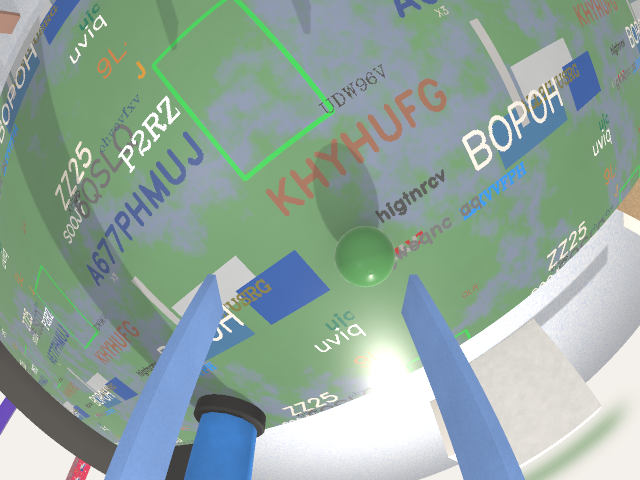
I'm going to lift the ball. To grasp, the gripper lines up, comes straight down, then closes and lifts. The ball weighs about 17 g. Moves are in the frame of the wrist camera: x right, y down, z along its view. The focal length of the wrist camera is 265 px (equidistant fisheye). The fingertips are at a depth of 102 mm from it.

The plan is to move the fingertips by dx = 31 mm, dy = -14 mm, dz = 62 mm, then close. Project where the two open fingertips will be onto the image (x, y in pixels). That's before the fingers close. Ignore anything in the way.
(304, 253) and (420, 253)

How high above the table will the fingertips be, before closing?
16 mm

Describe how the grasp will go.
It's held firmly, and lifts cleanly.
